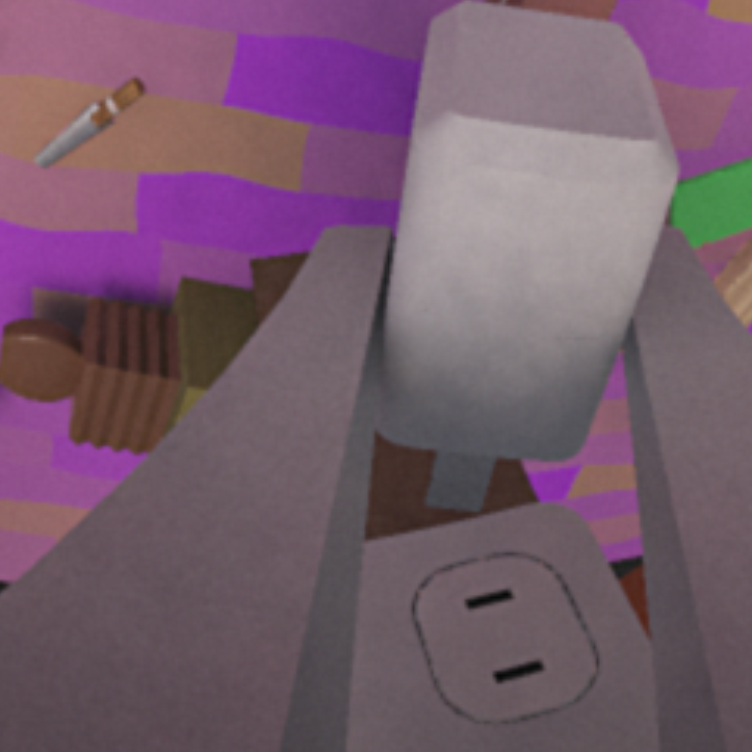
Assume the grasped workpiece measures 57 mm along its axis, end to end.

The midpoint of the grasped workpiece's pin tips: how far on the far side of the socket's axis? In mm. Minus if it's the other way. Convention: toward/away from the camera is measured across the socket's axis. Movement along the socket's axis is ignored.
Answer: 10.7
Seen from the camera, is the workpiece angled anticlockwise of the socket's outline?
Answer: No
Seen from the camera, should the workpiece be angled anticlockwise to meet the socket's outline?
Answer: Yes
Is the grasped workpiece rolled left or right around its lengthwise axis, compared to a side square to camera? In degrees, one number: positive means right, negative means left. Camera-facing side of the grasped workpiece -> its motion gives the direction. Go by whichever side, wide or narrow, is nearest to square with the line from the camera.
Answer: 8
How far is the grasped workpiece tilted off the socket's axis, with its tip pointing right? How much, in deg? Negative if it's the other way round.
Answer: -9
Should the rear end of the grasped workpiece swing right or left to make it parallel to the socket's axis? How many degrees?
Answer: Left, 9 deg
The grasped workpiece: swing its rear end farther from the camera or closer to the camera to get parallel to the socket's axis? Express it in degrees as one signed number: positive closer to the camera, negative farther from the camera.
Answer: 2
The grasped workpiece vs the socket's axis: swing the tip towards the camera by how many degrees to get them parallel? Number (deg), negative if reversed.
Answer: -2
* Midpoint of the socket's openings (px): (503, 634)
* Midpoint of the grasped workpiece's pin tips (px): (454, 465)
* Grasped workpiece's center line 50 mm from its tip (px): (532, 132)
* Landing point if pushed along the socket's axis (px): (460, 573)
